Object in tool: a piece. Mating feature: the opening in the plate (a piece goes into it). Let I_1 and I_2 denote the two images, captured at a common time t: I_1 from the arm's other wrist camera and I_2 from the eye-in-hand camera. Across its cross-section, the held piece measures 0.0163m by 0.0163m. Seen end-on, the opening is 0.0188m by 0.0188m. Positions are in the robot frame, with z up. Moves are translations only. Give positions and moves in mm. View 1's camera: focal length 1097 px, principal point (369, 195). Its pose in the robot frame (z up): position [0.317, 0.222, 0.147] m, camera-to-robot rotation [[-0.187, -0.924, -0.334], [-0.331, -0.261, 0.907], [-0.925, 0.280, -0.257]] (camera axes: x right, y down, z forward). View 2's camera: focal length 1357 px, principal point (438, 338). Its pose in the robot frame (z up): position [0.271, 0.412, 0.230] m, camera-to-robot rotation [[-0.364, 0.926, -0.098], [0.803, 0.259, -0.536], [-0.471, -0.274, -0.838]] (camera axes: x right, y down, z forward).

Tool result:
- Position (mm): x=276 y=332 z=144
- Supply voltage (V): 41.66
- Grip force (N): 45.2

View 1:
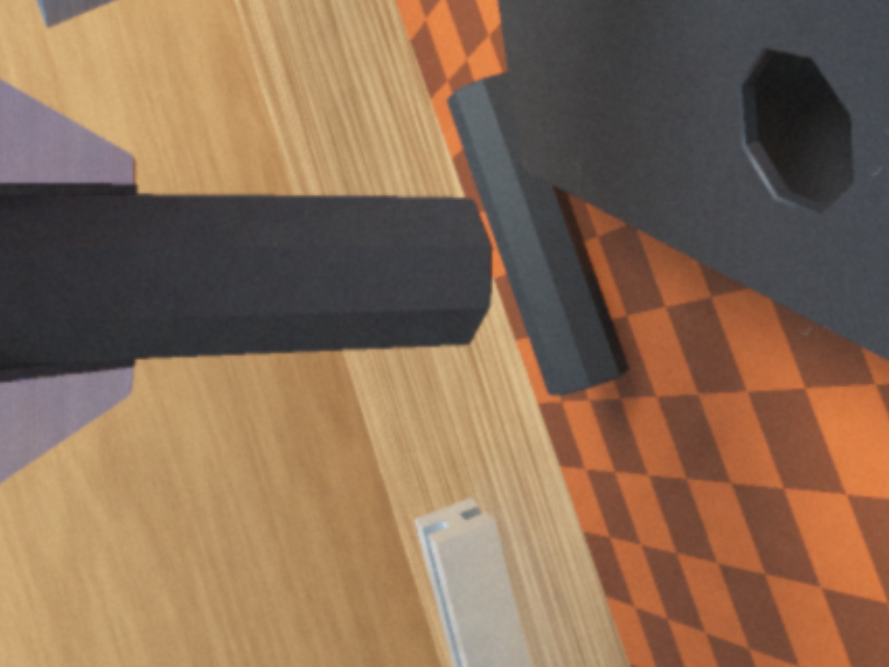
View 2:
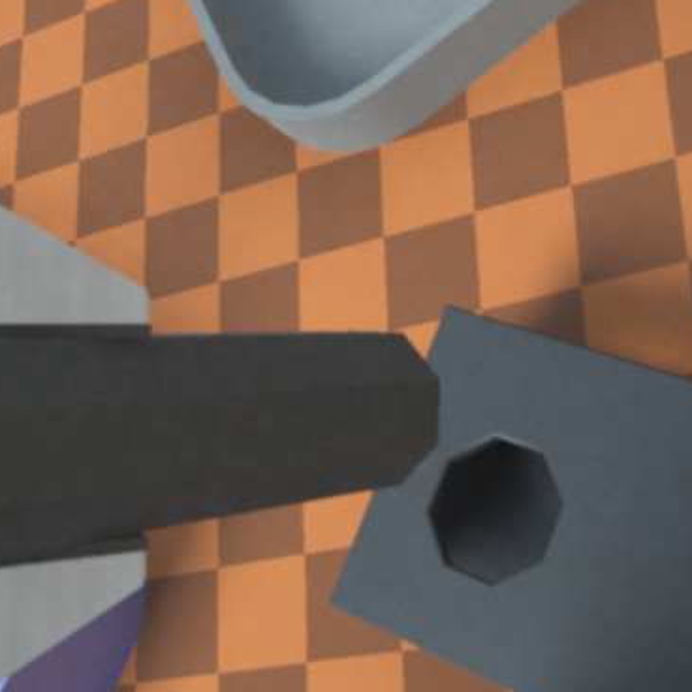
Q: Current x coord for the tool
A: 276 mm

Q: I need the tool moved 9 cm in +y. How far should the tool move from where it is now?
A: x=0 y=90 z=0

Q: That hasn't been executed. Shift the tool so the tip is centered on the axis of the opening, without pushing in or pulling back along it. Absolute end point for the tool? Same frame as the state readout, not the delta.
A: x=282 y=327 z=144
